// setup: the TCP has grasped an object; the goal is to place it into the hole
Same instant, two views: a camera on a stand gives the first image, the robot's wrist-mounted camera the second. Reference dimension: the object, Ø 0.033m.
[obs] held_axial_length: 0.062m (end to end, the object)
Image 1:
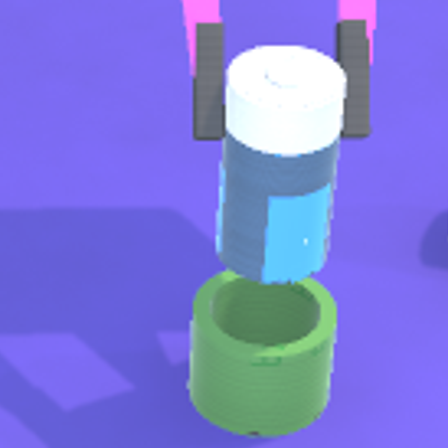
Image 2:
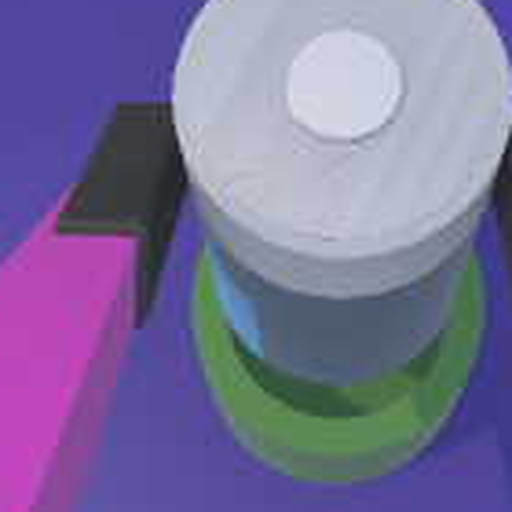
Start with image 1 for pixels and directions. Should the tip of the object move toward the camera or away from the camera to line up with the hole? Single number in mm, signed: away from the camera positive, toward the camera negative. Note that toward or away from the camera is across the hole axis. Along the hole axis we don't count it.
-0.2
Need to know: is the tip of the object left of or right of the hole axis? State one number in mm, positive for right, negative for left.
0.4
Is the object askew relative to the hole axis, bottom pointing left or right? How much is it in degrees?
0 degrees
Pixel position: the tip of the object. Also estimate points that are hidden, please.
(271,249)
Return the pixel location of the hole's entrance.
(265,309)
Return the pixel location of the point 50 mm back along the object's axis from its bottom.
(283,109)
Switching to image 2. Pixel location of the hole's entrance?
(338,298)
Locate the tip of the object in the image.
(337,258)
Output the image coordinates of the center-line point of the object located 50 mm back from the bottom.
(342,127)
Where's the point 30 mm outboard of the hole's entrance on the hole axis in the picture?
(341,242)
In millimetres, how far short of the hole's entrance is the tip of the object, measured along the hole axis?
22.7 mm
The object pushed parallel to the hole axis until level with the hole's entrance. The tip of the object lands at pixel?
(335,299)
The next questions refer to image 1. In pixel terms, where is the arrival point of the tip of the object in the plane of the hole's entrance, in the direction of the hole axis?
(266,309)
